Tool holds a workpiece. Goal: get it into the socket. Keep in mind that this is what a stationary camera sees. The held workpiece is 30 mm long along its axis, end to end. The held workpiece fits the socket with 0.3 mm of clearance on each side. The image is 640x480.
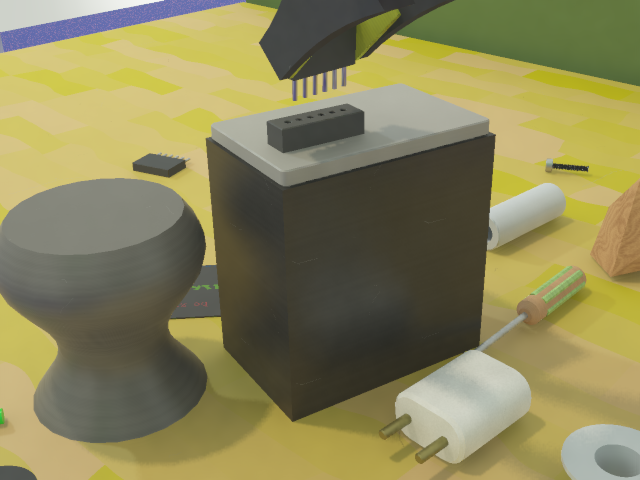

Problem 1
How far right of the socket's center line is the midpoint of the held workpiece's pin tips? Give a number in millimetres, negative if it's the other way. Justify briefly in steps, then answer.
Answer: Lower end at (319, 92), socket at (316, 115)
Gap along the axis ≈ 10.1 mm
Pushed straight in, it lands at (320, 117)
Its miss has a component of 4.3 px right
Scale that way ≈ 2.56 px/mm
Offset = 4.3 / 2.56 = 1.7 mm
Answer: 1.7

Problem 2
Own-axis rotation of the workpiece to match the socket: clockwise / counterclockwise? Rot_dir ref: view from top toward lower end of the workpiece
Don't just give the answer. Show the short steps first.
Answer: Across its lower end, its midline runs from (293, 100) to (345, 85)
Matched to the socket, that would run from (289, 98) to (348, 87)
So it's rolled about 11° counterclockwise
Answer: clockwise
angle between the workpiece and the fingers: 44°
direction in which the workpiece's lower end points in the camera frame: [-0.01, 0.88, 0.48]
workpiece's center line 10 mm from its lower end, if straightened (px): (319, 67)
